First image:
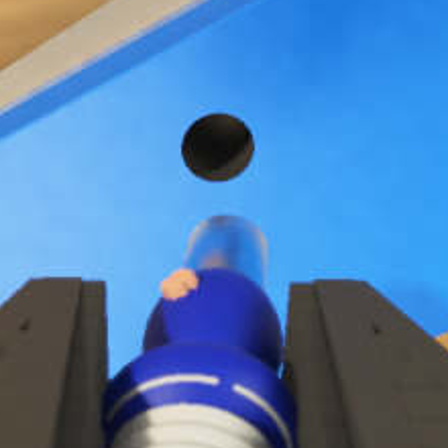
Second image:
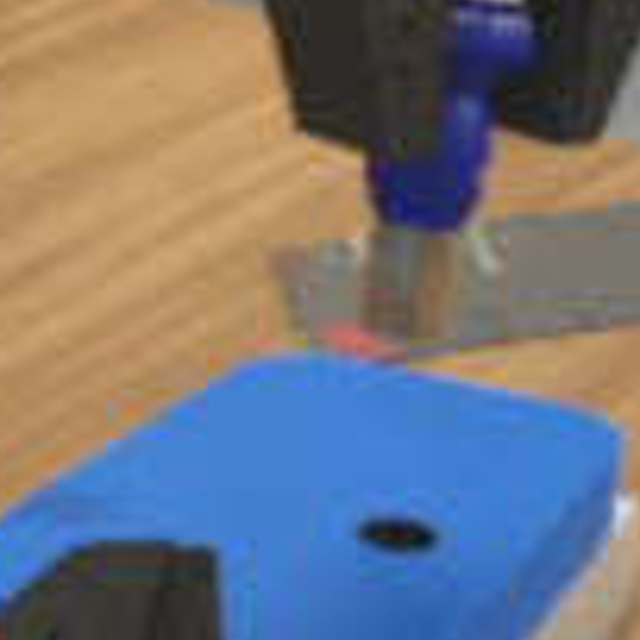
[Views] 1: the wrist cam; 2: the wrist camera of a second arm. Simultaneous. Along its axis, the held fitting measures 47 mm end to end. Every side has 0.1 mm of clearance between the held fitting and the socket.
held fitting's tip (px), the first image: (228, 250)
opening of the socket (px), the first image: (217, 148)
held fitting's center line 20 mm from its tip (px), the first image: (211, 353)
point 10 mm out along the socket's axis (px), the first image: (220, 180)
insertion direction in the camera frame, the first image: [0.02, -0.56, 0.83]
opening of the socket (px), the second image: (397, 534)
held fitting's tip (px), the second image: (397, 331)
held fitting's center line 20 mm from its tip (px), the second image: (430, 146)
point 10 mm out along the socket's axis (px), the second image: (405, 450)
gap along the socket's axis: 22.8 mm
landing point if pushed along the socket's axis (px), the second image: (380, 527)
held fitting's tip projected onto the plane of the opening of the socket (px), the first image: (219, 167)

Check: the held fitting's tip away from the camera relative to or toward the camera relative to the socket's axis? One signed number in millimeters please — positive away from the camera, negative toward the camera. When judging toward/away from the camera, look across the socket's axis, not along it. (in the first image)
2.5

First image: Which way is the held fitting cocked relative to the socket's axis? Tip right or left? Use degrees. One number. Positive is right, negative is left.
7.0

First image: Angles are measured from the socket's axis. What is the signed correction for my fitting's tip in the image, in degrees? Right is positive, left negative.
-7.0°
